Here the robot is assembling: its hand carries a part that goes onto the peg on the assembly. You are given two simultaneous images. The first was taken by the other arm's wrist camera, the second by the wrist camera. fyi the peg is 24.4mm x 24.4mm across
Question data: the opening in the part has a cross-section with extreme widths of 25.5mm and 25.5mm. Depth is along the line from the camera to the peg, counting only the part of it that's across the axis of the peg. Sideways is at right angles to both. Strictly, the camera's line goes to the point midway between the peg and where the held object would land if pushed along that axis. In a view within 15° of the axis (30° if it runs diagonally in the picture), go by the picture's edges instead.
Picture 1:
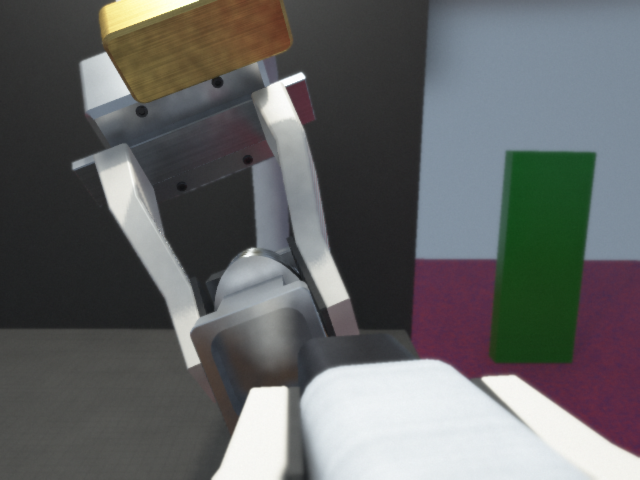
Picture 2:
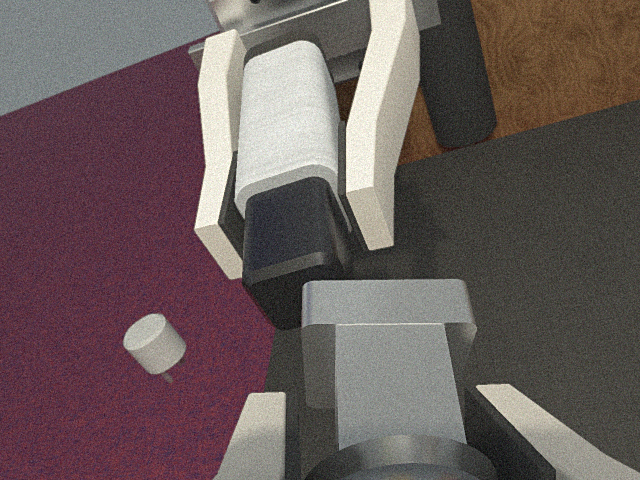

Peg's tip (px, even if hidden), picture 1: (349, 383)
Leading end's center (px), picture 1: (269, 364)
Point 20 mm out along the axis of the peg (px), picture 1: (334, 358)
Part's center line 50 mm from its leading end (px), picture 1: (270, 320)
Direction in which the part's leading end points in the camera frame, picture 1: [0.08, 0.09, -0.99]
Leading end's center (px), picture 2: (379, 327)
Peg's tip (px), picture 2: (302, 299)
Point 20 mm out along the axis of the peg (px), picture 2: (306, 371)
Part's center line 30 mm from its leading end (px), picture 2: (392, 466)
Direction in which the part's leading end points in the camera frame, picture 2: [0.00, -0.72, 0.69]
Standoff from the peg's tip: 14.6 mm
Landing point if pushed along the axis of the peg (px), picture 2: (370, 276)
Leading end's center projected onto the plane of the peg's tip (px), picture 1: (273, 384)
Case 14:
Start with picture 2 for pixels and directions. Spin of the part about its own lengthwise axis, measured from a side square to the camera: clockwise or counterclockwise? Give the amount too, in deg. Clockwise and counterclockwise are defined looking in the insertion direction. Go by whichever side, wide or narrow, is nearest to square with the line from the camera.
Clockwise, 7 degrees
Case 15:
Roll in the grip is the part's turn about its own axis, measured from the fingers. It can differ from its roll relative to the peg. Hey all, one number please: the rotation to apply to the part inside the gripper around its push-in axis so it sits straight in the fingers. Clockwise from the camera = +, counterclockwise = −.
2°
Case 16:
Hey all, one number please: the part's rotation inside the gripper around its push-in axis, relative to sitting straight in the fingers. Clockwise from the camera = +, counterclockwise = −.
-2°
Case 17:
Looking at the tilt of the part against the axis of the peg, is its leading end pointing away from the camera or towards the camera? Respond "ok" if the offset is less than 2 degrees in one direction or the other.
ok
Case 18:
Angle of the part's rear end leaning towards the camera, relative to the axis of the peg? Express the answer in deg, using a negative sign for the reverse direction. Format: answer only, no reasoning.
-1
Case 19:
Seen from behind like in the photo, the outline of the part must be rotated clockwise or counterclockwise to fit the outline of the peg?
counterclockwise
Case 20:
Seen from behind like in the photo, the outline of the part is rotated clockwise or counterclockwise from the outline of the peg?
clockwise
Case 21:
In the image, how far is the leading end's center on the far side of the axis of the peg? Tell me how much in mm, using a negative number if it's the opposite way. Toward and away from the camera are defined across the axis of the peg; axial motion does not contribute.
-5.7
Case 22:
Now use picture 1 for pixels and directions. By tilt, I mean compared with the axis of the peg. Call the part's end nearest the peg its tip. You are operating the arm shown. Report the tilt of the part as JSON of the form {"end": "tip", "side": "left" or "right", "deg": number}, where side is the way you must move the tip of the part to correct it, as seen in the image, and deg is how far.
{"end": "tip", "side": "right", "deg": 4}
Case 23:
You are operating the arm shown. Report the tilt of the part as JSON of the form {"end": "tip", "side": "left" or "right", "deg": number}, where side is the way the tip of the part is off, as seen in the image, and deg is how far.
{"end": "tip", "side": "left", "deg": 4}
